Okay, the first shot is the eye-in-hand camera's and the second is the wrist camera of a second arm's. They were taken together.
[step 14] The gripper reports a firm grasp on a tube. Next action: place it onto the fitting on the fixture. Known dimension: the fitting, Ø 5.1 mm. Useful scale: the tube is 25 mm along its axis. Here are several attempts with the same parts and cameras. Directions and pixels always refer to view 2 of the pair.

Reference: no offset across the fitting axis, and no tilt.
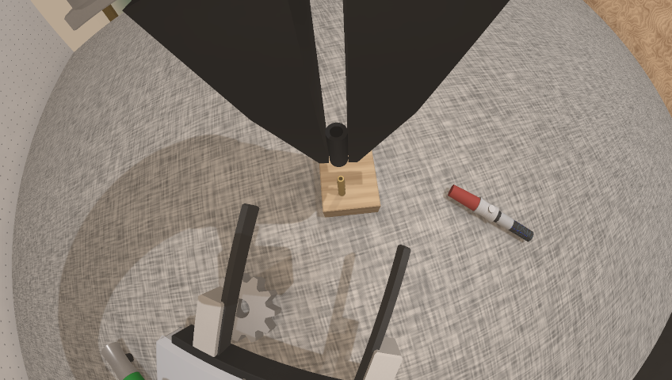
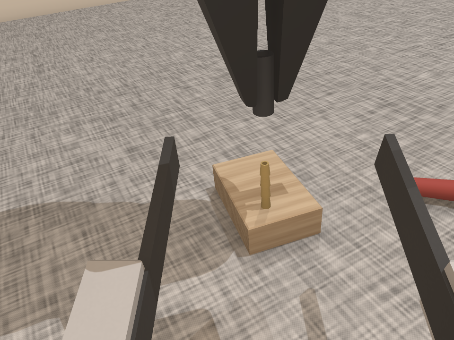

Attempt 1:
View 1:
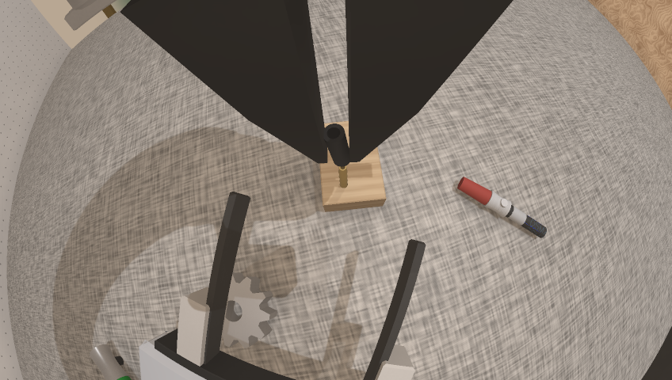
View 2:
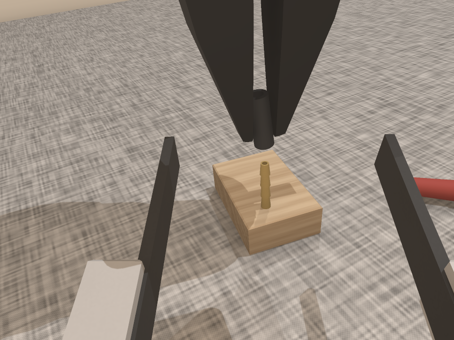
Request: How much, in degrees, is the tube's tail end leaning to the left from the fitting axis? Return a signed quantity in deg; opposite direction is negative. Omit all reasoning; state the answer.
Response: +5
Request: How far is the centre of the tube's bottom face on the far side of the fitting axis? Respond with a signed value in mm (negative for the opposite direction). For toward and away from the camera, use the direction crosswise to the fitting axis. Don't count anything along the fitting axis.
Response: 0
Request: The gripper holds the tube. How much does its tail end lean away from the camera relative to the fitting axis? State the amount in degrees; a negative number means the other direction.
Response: -3
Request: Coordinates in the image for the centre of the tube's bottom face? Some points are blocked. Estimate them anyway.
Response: (264, 144)
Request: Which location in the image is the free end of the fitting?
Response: (264, 163)

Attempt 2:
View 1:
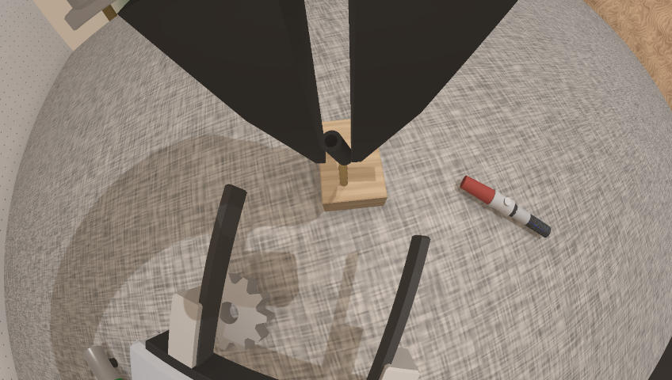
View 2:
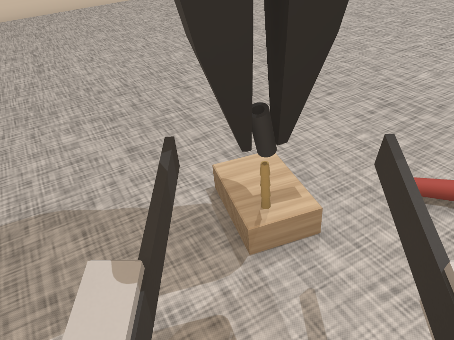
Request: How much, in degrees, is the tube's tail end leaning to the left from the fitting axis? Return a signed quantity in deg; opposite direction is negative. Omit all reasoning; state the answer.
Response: +8
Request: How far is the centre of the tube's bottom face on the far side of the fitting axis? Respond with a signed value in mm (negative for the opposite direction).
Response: +1
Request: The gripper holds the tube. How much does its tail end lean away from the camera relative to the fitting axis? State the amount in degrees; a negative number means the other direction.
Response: -16
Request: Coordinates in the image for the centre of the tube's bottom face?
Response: (266, 150)
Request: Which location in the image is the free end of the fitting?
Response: (264, 163)
